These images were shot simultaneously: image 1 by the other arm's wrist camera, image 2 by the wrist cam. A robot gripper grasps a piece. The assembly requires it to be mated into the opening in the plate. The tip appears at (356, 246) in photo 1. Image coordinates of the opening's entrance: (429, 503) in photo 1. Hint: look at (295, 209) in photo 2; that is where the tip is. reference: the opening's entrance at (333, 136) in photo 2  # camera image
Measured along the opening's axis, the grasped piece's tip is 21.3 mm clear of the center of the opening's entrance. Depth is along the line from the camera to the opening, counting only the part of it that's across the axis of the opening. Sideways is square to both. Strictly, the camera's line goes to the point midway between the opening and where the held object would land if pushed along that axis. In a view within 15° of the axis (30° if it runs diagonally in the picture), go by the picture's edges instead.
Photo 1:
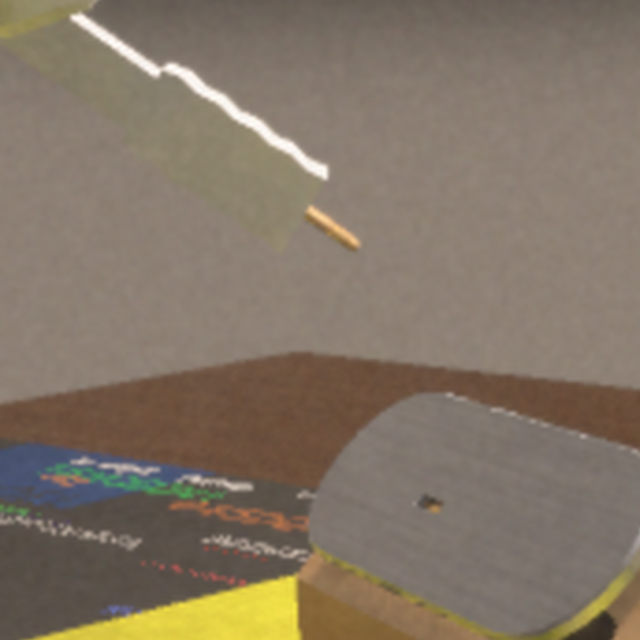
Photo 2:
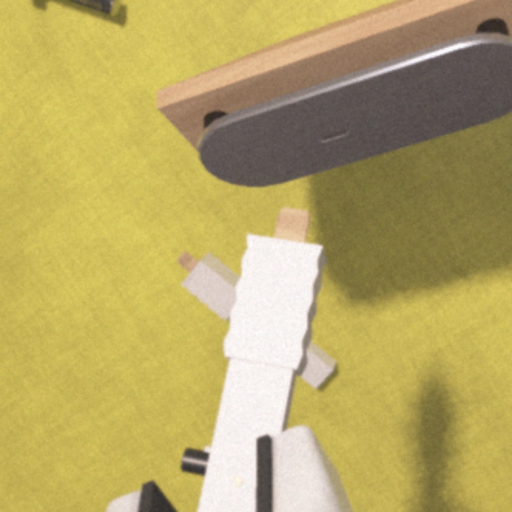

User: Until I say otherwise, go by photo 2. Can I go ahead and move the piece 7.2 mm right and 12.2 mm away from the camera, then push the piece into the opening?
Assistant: No. Swing the piece's tail end 16.1° right and 13.3° toward the camera, pivoting on its tip. Twist it 17.6° counterclockwise, as seen from its tail end. Then make that move, and slide it straight in.
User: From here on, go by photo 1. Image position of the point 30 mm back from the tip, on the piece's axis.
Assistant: (80, 56)
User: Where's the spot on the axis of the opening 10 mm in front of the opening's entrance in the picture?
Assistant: (363, 440)
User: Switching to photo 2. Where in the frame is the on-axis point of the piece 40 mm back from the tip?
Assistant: (239, 492)
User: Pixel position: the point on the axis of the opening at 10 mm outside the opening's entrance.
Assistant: (339, 184)
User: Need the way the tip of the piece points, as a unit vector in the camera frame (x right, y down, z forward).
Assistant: [0.19, -0.93, 0.30]
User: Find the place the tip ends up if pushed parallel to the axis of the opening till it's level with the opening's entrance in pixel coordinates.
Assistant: (285, 96)
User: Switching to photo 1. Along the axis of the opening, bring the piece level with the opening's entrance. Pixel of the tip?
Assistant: (497, 392)
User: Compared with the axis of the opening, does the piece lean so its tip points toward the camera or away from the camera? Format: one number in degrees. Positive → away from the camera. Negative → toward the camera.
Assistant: -17.7
